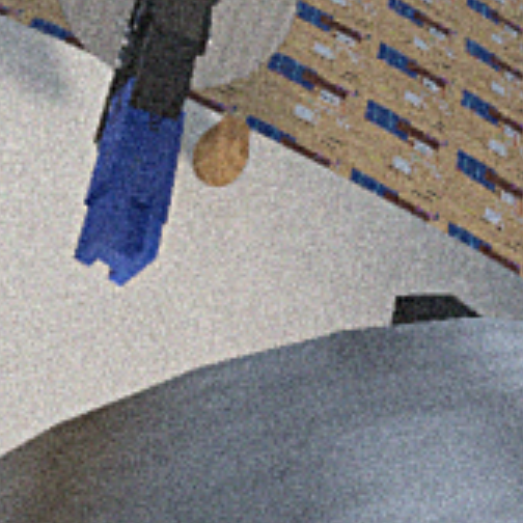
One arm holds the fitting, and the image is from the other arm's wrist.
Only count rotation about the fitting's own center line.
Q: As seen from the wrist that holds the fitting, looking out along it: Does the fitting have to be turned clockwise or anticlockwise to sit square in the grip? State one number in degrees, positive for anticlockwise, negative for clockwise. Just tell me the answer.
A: -21.1
